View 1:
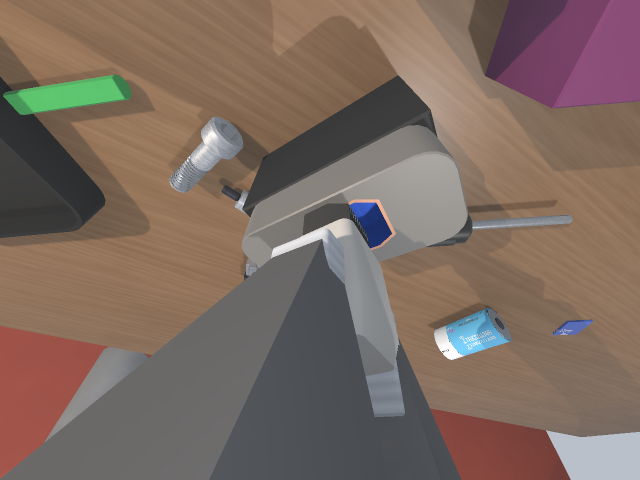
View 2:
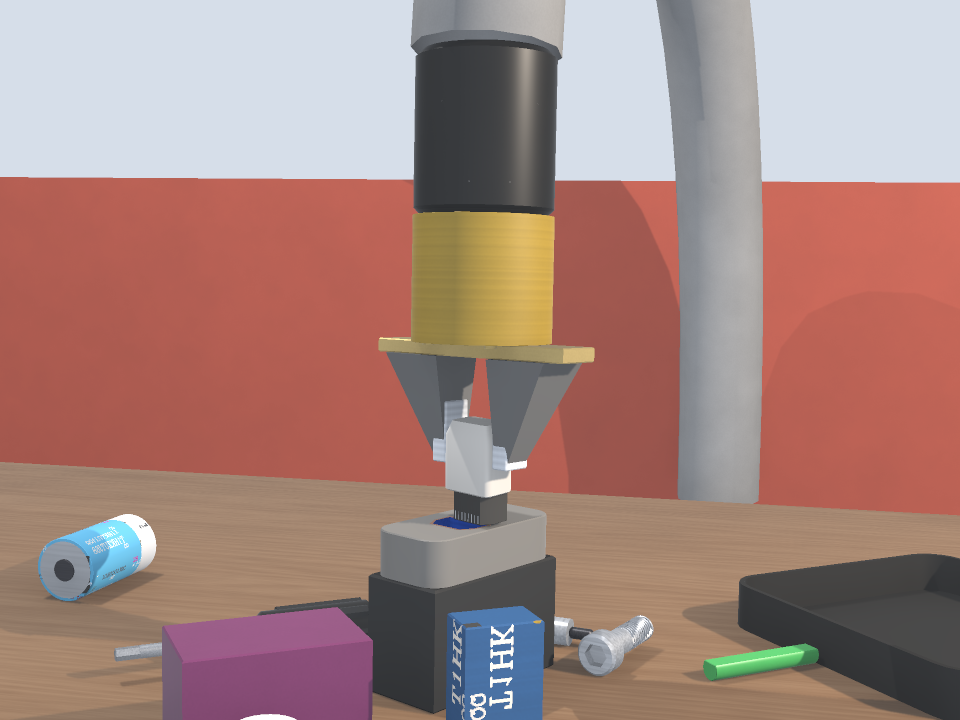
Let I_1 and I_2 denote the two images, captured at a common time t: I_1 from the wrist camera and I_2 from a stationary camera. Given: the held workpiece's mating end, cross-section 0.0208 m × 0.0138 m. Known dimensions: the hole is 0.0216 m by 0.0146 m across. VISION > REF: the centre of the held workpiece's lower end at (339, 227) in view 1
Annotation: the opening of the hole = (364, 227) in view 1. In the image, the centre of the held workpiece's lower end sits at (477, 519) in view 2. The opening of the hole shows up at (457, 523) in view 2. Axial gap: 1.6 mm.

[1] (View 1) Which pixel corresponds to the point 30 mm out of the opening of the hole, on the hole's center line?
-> (376, 306)
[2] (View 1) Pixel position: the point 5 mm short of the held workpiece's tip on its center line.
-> (339, 237)
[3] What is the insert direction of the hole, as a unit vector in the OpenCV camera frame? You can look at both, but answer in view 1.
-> [0.02, -0.70, 0.71]
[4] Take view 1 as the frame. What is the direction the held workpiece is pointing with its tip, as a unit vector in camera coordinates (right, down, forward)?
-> [0.01, -0.68, 0.74]
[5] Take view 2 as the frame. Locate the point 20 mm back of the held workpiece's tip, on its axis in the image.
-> (478, 472)
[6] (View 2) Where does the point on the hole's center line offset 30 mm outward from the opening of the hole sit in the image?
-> (458, 453)
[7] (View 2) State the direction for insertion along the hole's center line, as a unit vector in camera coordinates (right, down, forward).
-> [-0.02, 1.00, 0.09]
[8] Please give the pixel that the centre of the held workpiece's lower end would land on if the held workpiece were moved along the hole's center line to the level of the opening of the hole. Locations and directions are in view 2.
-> (477, 523)
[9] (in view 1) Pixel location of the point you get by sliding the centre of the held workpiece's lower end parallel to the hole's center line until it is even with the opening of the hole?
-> (338, 224)
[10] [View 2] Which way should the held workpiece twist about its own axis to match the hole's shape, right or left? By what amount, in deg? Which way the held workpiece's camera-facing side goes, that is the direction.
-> 0°
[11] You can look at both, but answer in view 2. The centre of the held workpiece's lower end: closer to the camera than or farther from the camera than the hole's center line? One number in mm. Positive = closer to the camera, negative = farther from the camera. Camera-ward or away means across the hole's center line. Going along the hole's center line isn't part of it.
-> -1.8
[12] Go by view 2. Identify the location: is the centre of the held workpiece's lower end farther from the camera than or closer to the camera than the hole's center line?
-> farther
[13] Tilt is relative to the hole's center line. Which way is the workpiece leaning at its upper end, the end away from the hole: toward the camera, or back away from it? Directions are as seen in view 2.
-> Toward the camera
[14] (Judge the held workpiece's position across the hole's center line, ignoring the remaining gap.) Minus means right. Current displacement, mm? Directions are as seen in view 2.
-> -8.4 mm
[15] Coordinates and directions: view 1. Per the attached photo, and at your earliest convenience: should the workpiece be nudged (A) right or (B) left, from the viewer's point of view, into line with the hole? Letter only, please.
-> A
